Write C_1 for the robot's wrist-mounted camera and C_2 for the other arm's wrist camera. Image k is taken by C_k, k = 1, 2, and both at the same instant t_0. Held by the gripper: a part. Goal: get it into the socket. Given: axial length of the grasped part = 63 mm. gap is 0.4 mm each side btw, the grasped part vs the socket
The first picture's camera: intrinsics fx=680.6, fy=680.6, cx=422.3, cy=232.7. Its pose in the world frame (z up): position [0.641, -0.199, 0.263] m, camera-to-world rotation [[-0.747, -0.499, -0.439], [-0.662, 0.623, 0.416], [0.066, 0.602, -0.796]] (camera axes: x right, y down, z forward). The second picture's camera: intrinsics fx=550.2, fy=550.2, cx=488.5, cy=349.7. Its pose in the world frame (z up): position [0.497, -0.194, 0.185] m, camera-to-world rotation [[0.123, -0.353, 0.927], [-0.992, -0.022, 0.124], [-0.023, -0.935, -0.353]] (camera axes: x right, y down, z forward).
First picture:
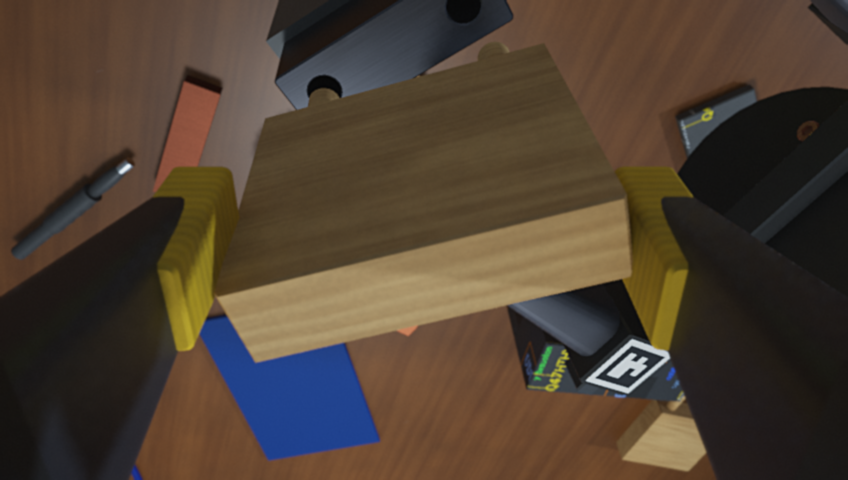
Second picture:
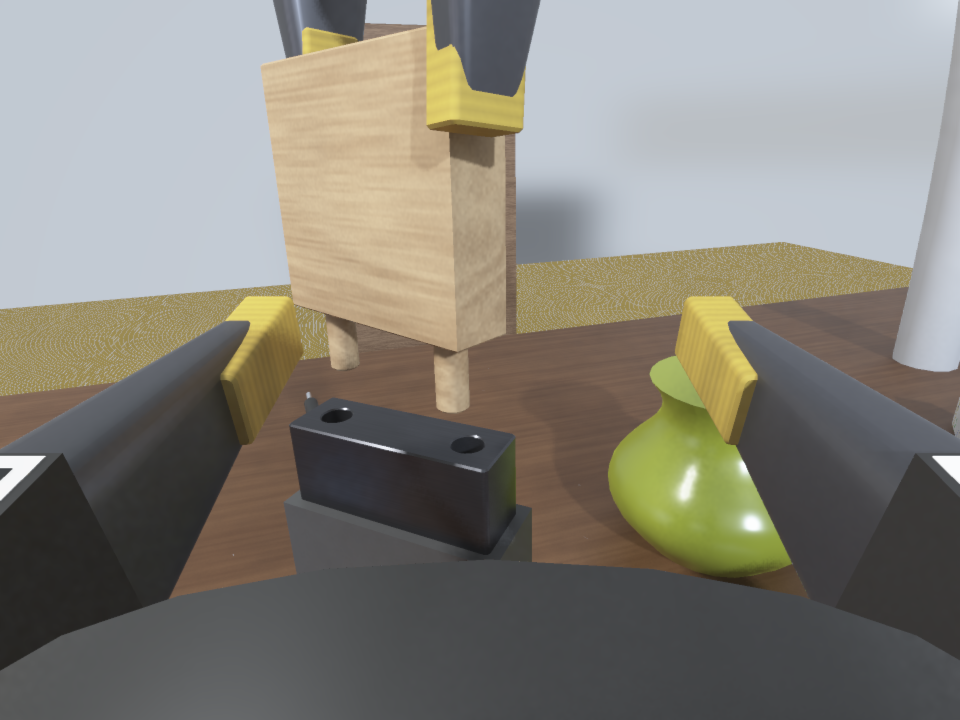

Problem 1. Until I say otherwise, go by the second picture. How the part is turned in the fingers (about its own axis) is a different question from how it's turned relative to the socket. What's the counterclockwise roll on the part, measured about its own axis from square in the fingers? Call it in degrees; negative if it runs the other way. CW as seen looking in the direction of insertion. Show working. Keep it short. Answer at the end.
Across its tip, its midline runs from (383, 390) to (405, 381)
Square in the fingers, that would run from (381, 389) to (407, 382)
So it's rolled about 15° counterclockwise
=> 15

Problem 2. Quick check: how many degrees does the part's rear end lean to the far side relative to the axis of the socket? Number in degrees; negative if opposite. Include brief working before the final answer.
If it were straight, the part would be seen about 66° from end-on
It's seen about 67° from end-on
Its rear end leans 67 - 66 = 1° to the far side, so its tip points to the near side
=> 1

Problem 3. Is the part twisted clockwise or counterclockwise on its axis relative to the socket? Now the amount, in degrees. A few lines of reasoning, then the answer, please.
Across its tip, its midline runs from (383, 390) to (405, 381)
Matched to the socket, that would run from (386, 391) to (402, 380)
So it's rolled about 16° clockwise
=> clockwise, 16°

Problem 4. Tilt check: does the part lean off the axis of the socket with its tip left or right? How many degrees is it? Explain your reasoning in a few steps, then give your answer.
Tip at (394, 385)
50 mm back along its center line: (374, 129)
If it were straight, that would be at (371, 129)
The difference has a component of 3.1 px right
At about 5.68 px/mm, that's 3.1 / 5.68 = 0.5 mm
Its rear end leans asin(0.5 / 50) = 1° that way, so its tip points left
=> left, 1°

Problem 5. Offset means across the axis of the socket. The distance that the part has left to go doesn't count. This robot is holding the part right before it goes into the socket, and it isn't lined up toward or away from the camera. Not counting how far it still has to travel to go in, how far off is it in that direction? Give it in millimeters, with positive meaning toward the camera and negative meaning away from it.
+3.0 mm

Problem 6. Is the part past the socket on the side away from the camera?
No
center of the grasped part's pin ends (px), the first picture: (407, 79)
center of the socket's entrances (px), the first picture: (391, 50)
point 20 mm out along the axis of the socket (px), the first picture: (395, 92)
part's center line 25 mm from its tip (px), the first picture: (413, 140)
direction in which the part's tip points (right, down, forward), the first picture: [-0.05, -0.59, 0.81]
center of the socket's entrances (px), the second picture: (398, 428)
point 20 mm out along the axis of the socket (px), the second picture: (390, 344)
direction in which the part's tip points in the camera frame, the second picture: [0.02, 0.94, 0.34]
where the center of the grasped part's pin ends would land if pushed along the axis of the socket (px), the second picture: (399, 435)
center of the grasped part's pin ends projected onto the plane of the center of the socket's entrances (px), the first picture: (405, 55)
